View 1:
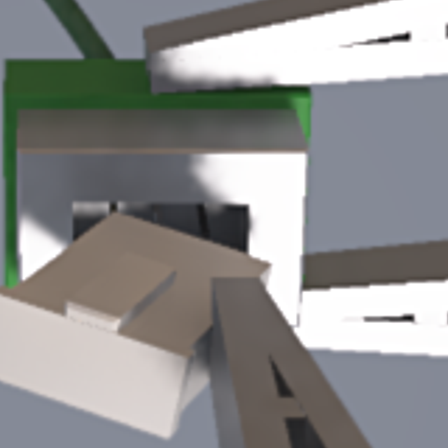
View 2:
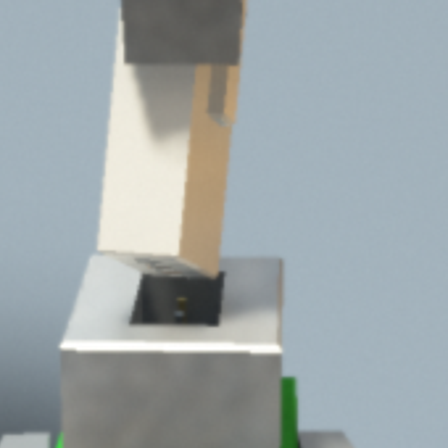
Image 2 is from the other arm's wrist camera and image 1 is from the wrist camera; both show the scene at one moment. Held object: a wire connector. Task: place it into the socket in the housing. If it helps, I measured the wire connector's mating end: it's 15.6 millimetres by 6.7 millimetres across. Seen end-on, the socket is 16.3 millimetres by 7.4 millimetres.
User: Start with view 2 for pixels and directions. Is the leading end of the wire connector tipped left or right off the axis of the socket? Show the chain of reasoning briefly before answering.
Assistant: Leading end at (159, 267)
10 mm back along its center line: (170, 148)
If it were straight, that would be at (159, 149)
The difference has a component of 11.5 px right
At about 12.01 px/mm, that's 11.5 / 12.01 = 1.0 mm
Its tail end leans asin(1.0 / 10) = 6° that way, so its leading end points left
Answer: left
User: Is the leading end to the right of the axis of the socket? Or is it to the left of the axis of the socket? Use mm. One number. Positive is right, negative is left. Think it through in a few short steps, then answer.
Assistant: Leading end at (159, 267), socket at (179, 296)
Gap along the axis ≈ 3.2 mm
Pushed straight in, it lands at (159, 304)
Its miss has a component of 19.2 px left
Scale that way ≈ 11.72 px/mm
Offset = 19.2 / 11.72 = 1.6 mm
Answer: -1.6
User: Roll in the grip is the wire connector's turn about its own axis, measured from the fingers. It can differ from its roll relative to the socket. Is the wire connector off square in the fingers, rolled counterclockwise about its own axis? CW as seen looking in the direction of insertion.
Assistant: no
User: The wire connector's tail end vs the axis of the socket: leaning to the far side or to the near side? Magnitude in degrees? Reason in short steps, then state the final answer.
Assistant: If it were straight, the wire connector would be seen about 74° from end-on
It's seen about 95° from end-on
Its tail end leans 95 - 74 = 21° to the far side, so its leading end points to the near side
Answer: 21° to the far side
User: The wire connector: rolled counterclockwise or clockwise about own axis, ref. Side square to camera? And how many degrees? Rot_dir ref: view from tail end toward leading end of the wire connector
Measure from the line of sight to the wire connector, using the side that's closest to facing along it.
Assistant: 14° clockwise
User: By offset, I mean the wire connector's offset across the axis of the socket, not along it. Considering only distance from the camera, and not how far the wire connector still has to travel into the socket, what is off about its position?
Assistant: It is too close to the camera
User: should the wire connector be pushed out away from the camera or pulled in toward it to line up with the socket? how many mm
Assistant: pushed out away from the camera, 2.1 mm
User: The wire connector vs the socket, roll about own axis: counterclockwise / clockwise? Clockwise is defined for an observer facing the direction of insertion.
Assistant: clockwise
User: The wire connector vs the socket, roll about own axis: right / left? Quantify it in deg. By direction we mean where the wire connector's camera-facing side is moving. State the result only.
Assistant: 11° left
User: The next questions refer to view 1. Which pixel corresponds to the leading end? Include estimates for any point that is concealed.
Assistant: (186, 269)
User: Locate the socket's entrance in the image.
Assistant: (161, 241)
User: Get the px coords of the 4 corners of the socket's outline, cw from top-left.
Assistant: (73, 203), (250, 203), (248, 278), (73, 278)
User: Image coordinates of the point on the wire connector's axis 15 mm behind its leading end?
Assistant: (131, 318)
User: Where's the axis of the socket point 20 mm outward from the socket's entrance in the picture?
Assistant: (172, 327)
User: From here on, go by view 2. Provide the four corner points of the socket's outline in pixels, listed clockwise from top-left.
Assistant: (142, 269), (225, 271), (219, 326), (129, 324)
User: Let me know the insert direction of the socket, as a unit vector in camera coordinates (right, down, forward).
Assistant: [0.00, 0.92, 0.38]
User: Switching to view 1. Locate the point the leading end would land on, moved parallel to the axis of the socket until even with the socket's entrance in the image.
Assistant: (184, 256)
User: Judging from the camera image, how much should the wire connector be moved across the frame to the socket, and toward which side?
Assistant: 2.0 mm toward the left
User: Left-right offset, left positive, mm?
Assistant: -2.0 mm
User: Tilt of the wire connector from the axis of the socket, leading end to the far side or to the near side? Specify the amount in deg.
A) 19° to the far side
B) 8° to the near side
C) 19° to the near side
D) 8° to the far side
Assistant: D
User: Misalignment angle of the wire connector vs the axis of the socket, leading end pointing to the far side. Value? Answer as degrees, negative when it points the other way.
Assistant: 8
